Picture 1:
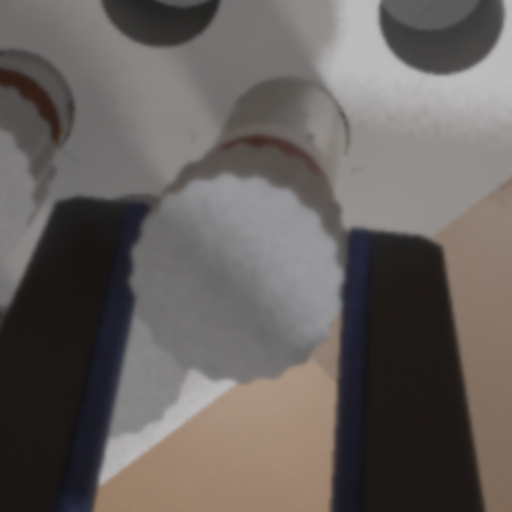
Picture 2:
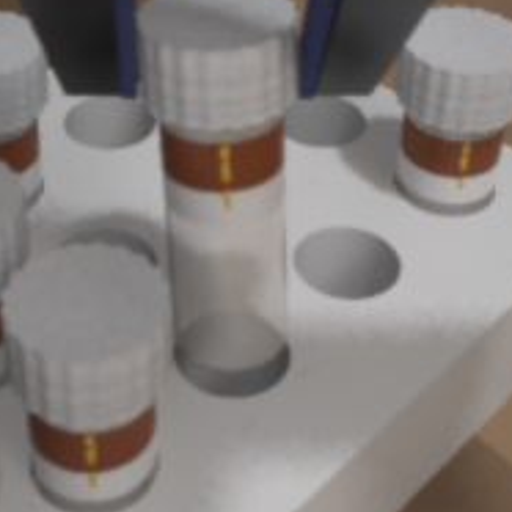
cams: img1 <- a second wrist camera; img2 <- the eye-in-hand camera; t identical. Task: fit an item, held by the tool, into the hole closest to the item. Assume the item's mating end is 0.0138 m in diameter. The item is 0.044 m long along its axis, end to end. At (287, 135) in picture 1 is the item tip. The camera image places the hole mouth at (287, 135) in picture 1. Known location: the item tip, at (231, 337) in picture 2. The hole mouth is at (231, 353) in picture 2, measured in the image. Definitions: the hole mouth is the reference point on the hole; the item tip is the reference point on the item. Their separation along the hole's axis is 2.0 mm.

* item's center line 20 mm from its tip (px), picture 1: (268, 188)
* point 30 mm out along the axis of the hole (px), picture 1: (273, 248)
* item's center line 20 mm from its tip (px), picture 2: (225, 201)
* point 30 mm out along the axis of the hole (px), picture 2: (238, 157)
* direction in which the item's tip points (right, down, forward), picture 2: [0.06, 0.88, 0.47]
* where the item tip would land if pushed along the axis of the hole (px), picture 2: (231, 348)
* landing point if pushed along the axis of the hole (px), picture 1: (287, 129)
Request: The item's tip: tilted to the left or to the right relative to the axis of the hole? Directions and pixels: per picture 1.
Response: right
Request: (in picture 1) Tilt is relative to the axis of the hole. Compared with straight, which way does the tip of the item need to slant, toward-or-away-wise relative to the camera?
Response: Toward the camera
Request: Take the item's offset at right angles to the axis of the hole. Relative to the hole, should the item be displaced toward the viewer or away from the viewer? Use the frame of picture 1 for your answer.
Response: Away from the viewer
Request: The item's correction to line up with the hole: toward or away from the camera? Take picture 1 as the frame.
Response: Away
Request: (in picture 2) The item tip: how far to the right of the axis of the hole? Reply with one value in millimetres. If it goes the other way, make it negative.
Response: -0.1
